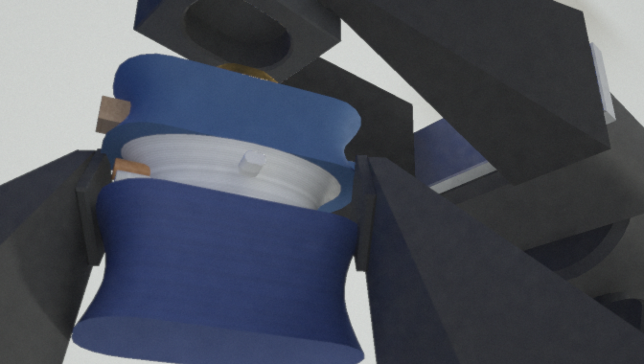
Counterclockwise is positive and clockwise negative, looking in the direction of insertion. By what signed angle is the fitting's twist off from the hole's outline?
+22°
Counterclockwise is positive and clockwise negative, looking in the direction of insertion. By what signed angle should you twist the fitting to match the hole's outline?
-22°
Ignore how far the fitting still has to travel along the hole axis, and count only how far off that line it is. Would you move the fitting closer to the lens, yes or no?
No
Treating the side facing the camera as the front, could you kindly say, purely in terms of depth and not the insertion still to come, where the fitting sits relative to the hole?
In front of it
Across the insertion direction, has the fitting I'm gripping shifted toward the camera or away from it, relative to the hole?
It has shifted toward the camera.
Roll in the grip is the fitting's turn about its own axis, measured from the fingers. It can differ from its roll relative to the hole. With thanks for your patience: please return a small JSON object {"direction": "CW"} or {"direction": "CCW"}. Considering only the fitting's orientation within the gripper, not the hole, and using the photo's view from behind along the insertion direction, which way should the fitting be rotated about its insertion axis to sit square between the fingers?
{"direction": "CCW"}
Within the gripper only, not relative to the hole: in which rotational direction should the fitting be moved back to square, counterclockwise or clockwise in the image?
Counterclockwise
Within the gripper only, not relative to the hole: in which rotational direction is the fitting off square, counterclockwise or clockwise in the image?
Clockwise
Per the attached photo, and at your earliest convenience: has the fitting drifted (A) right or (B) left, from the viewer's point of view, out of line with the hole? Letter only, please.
A
